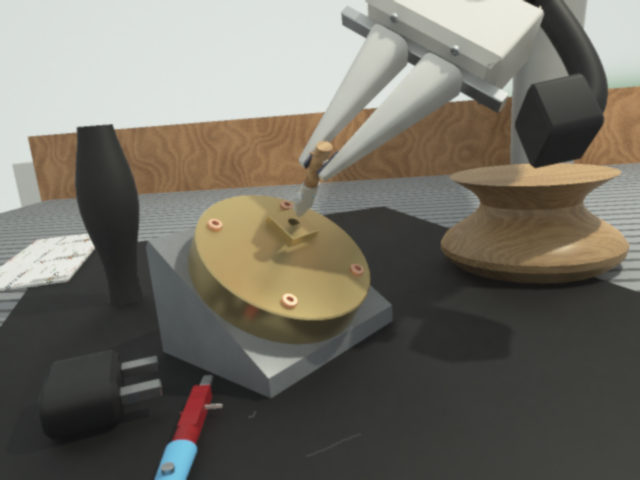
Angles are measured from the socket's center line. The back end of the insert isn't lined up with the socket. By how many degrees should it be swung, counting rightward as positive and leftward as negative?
+2°
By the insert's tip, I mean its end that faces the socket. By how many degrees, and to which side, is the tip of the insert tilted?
2° to the right
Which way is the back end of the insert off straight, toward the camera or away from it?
Toward the camera, by 8°.
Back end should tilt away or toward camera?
away
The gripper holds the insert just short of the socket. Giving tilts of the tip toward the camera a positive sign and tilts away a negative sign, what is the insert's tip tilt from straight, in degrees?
-8°
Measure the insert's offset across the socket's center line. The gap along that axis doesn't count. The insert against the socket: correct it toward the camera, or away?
toward the camera
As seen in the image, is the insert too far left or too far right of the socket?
Too far right
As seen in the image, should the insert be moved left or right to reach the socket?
Left
